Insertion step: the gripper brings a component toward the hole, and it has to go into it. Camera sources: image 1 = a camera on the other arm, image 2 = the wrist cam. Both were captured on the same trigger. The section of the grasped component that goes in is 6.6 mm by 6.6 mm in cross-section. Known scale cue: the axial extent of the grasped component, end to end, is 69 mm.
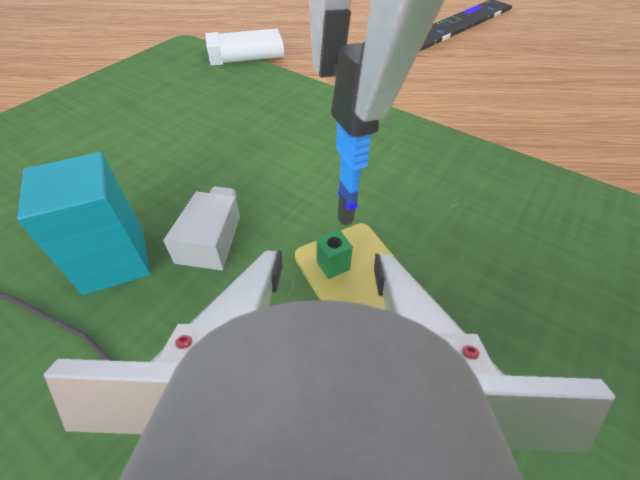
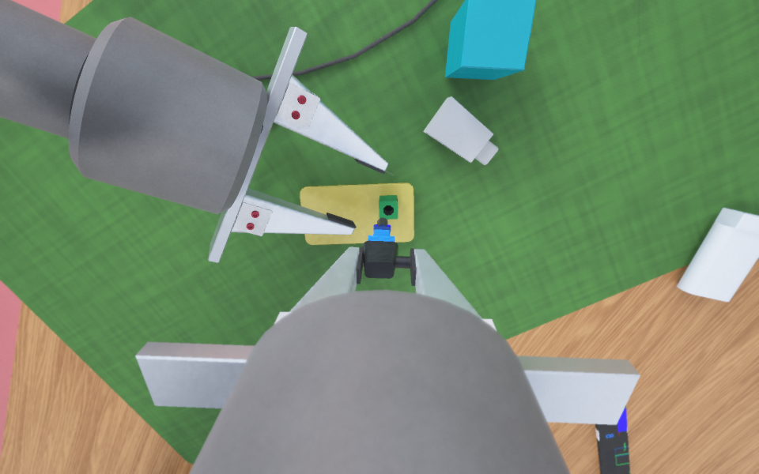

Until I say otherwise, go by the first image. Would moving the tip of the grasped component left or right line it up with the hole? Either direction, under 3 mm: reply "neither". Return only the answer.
left
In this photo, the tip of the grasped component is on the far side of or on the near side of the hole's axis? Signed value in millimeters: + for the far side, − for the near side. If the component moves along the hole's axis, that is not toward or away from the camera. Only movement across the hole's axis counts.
-2
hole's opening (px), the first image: (334, 242)
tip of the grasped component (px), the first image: (345, 220)
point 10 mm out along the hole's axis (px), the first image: (335, 227)
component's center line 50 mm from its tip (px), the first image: (354, 113)
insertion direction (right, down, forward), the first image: [-0.01, 0.65, 0.76]
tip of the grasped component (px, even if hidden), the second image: (382, 222)
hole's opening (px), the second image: (388, 210)
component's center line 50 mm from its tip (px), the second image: (380, 253)
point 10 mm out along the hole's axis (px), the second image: (388, 214)
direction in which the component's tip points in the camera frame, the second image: [0.03, -0.34, 0.94]
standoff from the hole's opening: 17 mm
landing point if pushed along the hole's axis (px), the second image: (383, 214)
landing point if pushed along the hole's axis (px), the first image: (343, 245)
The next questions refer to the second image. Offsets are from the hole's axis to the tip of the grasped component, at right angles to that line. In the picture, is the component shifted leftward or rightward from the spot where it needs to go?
It's shifted leftward.
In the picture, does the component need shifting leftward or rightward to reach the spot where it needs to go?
It needs shifting rightward.
